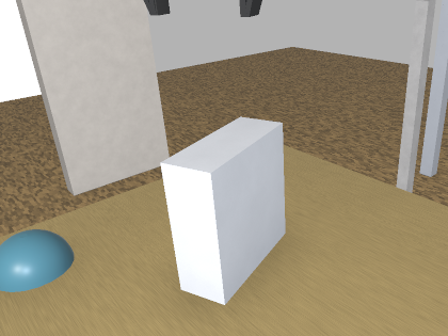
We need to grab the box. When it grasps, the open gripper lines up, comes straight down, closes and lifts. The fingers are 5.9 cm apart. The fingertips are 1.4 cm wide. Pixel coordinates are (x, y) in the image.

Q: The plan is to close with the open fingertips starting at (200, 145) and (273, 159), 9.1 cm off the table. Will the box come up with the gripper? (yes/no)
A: yes
